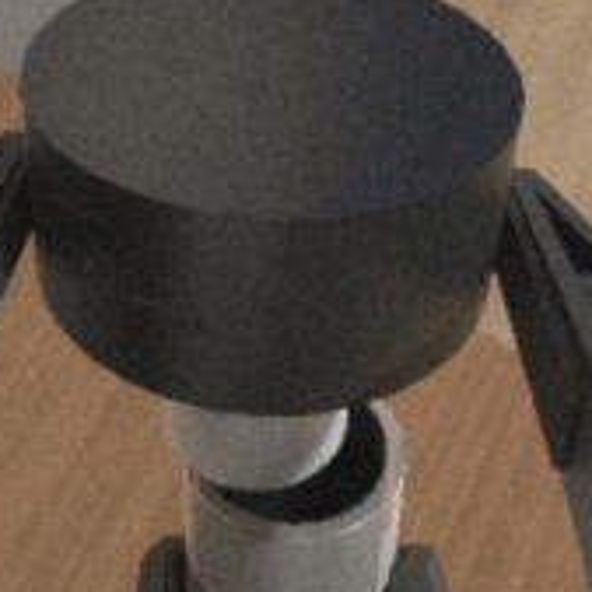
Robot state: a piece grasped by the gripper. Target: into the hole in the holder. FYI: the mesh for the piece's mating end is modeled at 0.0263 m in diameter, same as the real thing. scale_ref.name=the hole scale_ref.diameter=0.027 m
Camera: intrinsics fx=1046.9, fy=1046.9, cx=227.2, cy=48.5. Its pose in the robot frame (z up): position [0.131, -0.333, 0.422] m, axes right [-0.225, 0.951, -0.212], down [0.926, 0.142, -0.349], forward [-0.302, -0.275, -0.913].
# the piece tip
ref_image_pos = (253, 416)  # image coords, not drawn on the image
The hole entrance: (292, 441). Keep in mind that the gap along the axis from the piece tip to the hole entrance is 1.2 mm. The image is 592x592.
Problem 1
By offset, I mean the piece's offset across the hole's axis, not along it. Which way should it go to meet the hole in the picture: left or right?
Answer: Right
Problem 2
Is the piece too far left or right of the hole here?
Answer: left
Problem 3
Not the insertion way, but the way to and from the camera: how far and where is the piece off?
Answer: 3.1 mm too far from the camera
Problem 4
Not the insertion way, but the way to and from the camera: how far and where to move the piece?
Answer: 3.1 mm closer to the camera
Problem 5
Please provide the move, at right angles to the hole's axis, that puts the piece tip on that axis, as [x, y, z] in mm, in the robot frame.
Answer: [1.2, 6.3, 1.0]
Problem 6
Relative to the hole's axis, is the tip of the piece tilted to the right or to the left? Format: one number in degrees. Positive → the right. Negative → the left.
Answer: -2
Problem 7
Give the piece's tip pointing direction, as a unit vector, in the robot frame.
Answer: [0.67, -0.03, -0.75]
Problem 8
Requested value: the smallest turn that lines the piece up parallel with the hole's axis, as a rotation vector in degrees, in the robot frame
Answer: [1, 1, 1]
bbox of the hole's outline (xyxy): [198, 369, 387, 524]
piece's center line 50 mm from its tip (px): (267, 127)
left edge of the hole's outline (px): (198, 438)
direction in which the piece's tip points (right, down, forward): [-0.02, 0.87, 0.49]
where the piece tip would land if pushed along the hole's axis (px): (253, 422)
